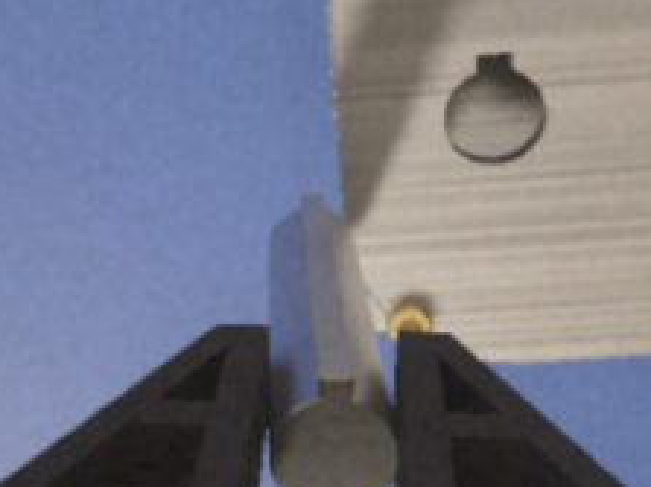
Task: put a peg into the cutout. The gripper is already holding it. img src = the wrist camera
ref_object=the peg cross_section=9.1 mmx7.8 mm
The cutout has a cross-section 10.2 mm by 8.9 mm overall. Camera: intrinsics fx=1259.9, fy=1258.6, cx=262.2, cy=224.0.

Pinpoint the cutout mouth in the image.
(495, 117)
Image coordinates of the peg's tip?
(311, 249)
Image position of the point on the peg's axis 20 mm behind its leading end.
(321, 334)
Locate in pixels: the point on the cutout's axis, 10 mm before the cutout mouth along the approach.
(513, 160)
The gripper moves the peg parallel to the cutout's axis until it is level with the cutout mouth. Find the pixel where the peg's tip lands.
(311, 235)
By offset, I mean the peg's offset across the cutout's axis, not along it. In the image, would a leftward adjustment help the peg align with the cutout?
No
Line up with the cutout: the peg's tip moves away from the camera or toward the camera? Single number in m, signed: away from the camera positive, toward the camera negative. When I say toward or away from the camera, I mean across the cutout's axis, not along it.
-0.0077
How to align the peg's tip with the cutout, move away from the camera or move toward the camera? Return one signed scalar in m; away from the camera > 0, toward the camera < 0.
-0.0077
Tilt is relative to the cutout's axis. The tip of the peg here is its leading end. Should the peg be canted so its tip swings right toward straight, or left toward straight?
Right
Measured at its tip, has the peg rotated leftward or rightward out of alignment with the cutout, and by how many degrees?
Leftward, 3°
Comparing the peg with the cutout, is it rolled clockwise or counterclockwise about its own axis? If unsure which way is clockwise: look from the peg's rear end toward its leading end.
clockwise
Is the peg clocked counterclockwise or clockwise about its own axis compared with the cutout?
clockwise
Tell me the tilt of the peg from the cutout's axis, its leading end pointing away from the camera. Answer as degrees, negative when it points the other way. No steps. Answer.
+7
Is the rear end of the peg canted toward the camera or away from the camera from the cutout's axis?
toward
